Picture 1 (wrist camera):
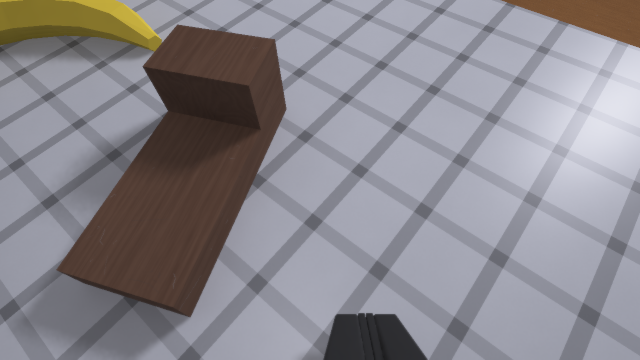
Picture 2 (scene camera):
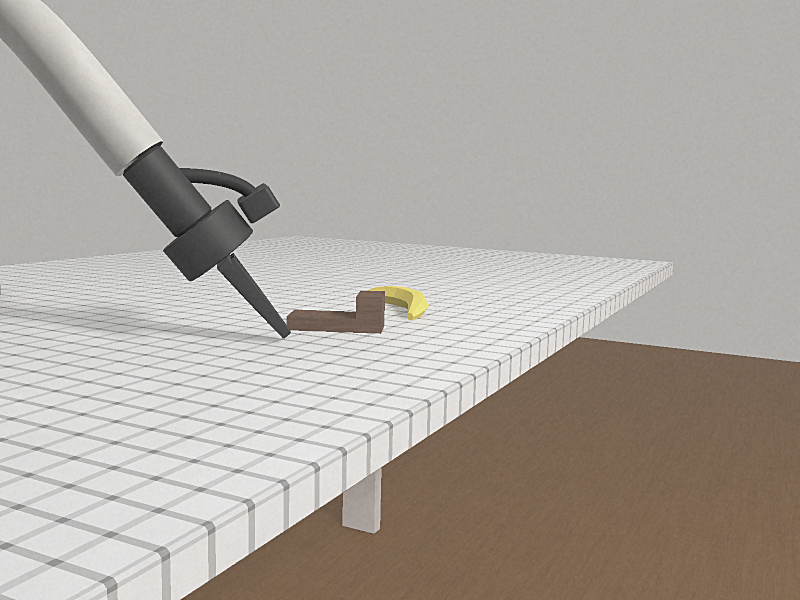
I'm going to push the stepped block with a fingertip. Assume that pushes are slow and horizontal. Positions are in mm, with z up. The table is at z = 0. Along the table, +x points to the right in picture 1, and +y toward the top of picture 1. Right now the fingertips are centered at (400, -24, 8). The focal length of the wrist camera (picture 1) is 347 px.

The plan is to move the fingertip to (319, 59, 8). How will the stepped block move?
It slides, and turns clockwise by about 45° (seen from above).

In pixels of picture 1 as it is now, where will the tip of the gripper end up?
(175, 133)
